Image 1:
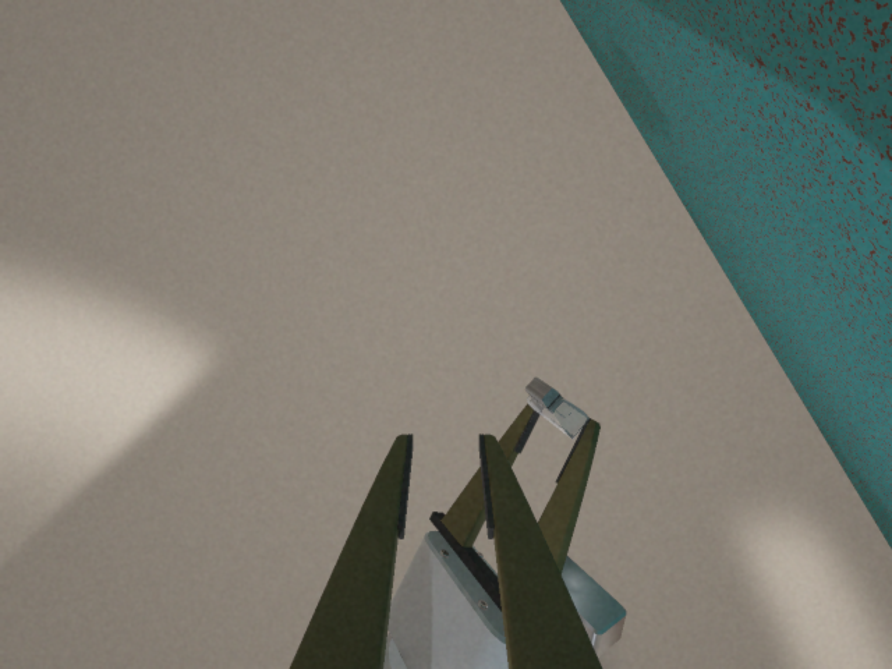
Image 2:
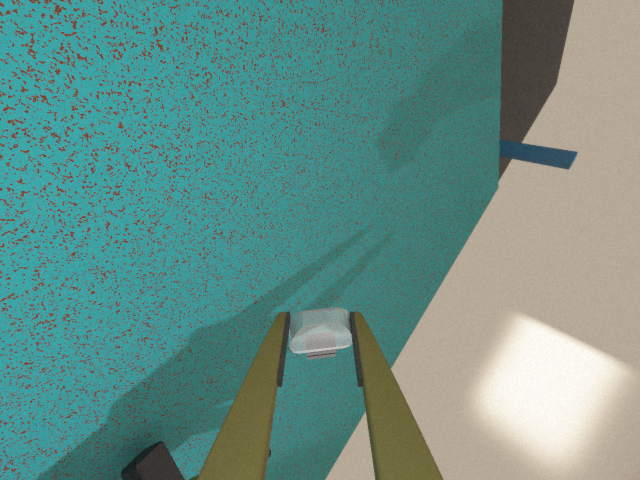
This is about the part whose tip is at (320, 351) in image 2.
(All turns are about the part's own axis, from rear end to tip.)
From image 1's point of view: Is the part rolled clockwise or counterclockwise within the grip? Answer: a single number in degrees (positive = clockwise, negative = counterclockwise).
6.7
